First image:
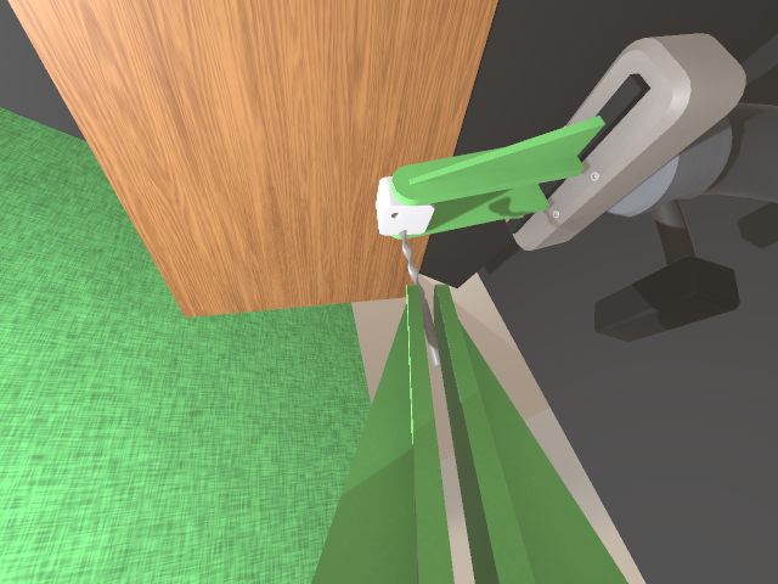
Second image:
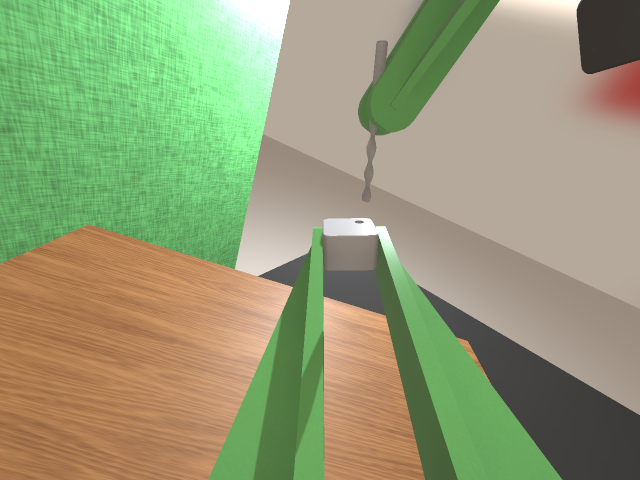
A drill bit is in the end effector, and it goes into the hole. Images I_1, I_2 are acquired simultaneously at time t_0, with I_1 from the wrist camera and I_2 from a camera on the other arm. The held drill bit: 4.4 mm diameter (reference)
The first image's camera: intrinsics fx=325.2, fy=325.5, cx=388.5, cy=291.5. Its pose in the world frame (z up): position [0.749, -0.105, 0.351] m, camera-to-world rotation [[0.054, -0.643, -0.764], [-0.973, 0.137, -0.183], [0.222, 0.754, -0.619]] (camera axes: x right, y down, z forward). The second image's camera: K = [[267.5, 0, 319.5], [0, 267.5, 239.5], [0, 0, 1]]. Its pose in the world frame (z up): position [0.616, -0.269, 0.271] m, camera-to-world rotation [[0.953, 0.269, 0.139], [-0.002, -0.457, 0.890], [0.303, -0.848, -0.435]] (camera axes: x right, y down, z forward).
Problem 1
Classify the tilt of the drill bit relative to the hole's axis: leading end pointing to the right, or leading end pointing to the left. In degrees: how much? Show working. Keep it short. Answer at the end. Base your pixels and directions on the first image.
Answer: Leading end at (402, 232)
50 mm back along its center line: (430, 332)
If it were straight, that would be at (418, 335)
The difference has a component of 12.6 px to the right
At about 2.41 px/mm, that's 12.6 / 2.41 = 5.2 mm
Its rear end leans asin(5.2 / 50) = 6° that way, so its leading end points to the left
=> Left, 6°

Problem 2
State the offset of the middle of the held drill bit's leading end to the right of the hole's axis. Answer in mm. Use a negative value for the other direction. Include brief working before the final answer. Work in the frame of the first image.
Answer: Leading end at (402, 232), hole at (396, 215)
Gap along the axis ≈ 11.1 mm
Pushed straight in, it lands at (399, 212)
Its miss has a component of 4.0 px to the right
Scale that way ≈ 2.05 px/mm
Offset = 4.0 / 2.05 = 2.0 mm
=> 2.0

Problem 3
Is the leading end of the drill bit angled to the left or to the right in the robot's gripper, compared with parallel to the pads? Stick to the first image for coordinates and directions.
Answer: Left

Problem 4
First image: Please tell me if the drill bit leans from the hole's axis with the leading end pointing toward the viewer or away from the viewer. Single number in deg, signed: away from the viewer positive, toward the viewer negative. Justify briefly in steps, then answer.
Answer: If it were straight, the drill bit would be seen about 59° from end-on
It's seen about 59° from end-on
Its rear end leans 59 - 59 = 0°
=> 0

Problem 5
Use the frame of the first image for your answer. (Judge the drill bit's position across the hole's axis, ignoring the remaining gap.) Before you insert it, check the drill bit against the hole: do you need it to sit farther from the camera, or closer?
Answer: Farther

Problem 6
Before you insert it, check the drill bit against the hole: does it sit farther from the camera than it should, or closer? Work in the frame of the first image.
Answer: Closer
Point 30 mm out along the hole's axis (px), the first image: (404, 270)
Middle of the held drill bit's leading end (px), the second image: (365, 201)
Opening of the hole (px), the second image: (359, 221)
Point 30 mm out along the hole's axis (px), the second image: (361, 161)
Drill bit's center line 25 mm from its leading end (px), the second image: (371, 148)
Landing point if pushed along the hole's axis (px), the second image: (364, 222)
